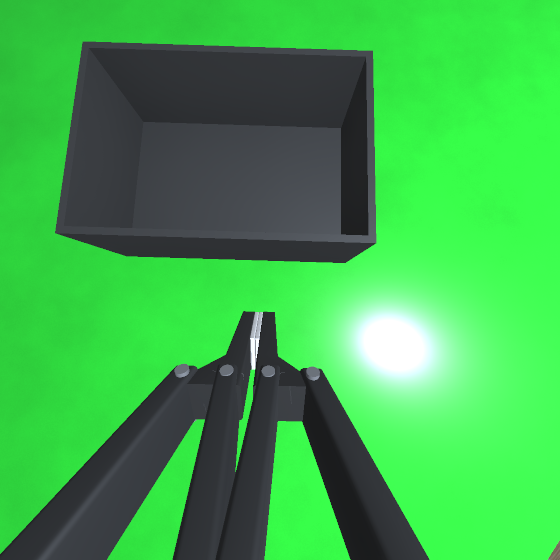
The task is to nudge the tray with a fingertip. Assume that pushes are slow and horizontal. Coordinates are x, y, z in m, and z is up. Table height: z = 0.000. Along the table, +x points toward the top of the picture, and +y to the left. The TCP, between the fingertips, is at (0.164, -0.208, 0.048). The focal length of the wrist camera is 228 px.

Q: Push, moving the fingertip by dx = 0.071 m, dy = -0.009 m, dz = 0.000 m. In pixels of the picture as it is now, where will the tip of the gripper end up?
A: (277, 197)

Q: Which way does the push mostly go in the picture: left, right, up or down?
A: up

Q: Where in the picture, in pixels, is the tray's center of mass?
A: (234, 174)

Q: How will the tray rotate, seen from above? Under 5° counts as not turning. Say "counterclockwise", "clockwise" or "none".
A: counterclockwise

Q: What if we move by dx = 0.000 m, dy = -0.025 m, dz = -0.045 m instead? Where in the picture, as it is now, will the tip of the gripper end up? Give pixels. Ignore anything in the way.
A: (298, 320)

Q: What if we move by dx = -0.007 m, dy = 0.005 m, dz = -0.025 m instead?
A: (254, 333)

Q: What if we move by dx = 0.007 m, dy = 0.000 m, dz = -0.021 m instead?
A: (262, 311)

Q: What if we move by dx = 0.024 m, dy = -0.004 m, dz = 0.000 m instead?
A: (266, 281)

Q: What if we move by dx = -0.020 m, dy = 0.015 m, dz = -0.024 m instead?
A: (238, 355)

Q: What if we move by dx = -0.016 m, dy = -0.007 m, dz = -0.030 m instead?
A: (273, 347)

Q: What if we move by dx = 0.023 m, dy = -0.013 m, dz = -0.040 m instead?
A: (282, 287)
